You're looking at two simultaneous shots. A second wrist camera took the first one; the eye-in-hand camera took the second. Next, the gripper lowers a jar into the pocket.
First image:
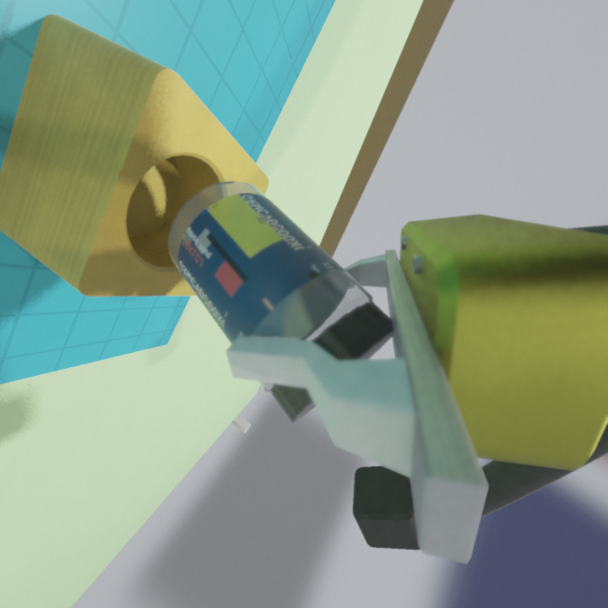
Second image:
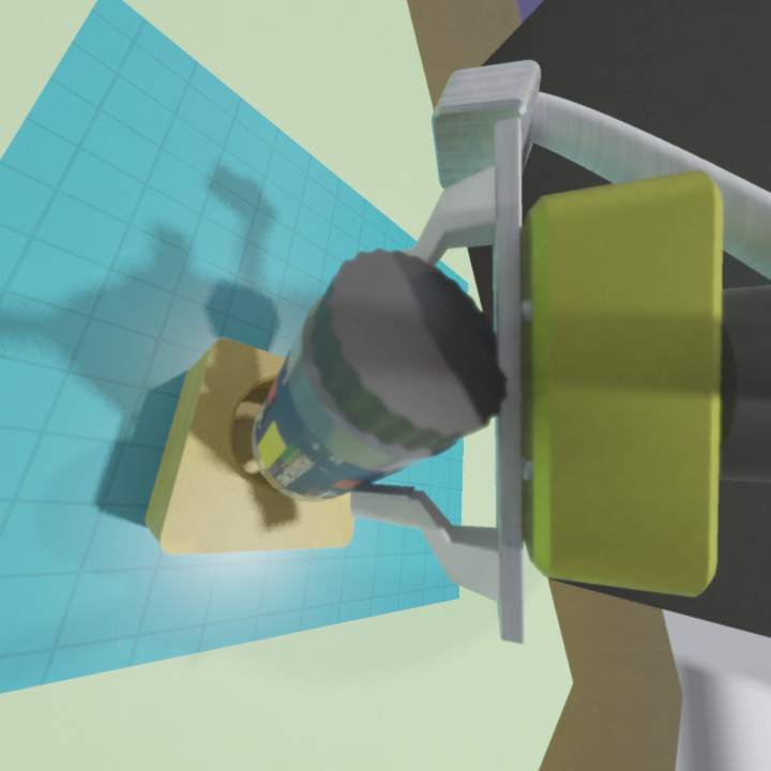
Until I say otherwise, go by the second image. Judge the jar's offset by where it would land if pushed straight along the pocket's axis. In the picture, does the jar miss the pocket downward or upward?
It misses downward in the picture.
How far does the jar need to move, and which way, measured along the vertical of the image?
6 mm toward the top
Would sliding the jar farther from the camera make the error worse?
Yes
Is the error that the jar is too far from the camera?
Yes
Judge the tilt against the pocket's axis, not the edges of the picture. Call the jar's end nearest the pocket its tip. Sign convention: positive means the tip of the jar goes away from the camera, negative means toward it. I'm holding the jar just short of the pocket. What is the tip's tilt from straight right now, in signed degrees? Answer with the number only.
9
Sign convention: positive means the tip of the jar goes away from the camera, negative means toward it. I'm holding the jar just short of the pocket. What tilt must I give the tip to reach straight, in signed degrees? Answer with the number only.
-9
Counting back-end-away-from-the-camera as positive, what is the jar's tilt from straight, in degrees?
-9 degrees
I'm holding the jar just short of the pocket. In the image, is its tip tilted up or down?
Down
